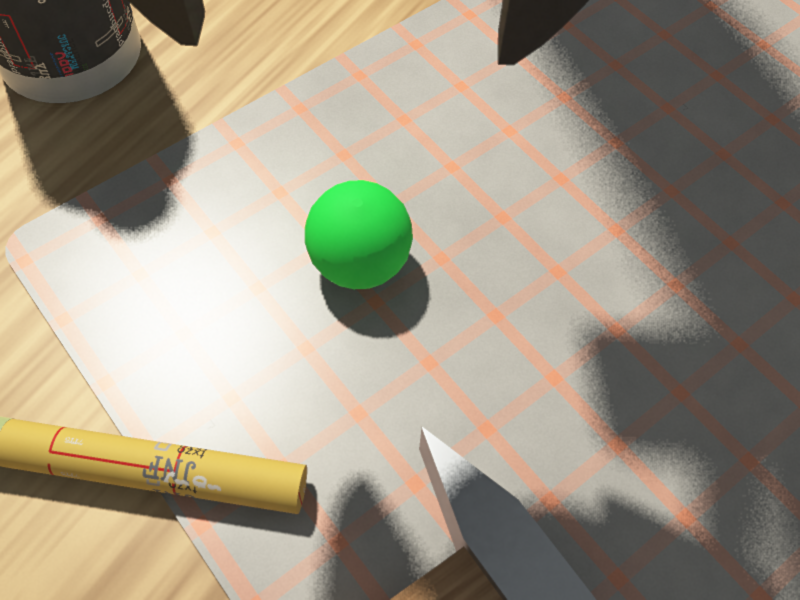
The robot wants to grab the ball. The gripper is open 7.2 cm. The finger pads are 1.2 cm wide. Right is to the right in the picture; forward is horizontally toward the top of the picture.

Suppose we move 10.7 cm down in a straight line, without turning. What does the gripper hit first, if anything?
Nothing
